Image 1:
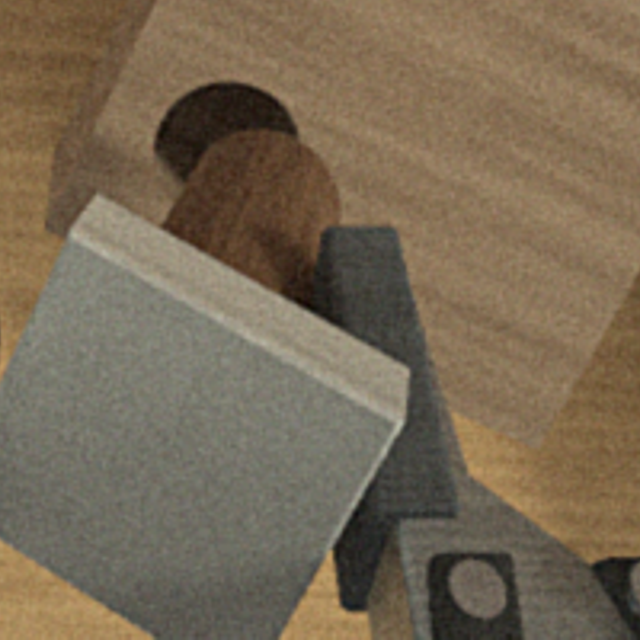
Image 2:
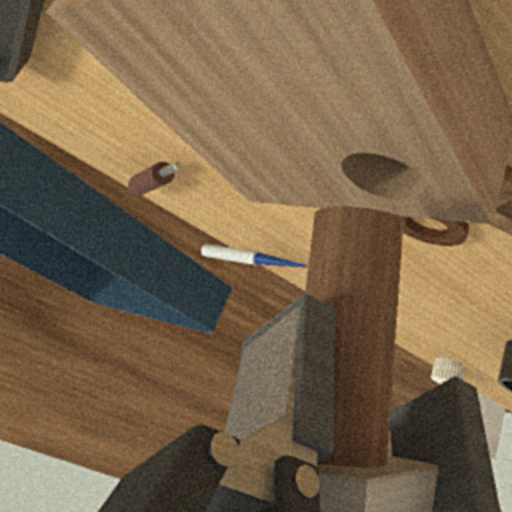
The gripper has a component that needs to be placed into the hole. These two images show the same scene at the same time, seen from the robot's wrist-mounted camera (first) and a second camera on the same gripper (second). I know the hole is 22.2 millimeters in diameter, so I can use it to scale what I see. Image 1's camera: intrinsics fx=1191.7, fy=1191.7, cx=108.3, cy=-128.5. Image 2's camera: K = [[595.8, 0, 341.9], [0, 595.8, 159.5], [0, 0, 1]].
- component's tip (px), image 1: (264, 202)
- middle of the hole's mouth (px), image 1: (227, 153)
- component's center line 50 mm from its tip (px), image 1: (181, 406)
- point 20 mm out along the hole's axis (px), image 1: (242, 209)
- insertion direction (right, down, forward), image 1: [0.00, -0.14, 0.99]
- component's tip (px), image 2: (358, 218)
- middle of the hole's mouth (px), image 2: (383, 178)
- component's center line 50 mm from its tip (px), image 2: (336, 453)
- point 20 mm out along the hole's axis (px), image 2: (358, 250)
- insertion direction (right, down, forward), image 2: [0.33, -0.83, 0.46]
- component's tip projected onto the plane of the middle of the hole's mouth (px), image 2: (376, 168)
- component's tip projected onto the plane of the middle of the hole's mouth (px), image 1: (252, 164)

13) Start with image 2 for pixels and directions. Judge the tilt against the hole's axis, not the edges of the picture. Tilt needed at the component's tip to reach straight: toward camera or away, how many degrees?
Away, 9°

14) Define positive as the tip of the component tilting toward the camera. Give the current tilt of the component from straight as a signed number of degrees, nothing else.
9

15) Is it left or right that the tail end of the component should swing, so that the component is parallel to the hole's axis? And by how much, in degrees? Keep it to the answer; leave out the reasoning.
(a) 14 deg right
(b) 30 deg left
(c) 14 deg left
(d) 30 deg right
c

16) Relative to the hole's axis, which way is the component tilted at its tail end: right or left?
right

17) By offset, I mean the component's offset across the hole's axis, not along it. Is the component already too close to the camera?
Yes

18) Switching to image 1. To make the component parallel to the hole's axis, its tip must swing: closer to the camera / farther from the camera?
closer

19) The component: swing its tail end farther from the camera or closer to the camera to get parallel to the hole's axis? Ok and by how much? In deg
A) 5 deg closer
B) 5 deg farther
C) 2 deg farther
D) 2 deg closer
B
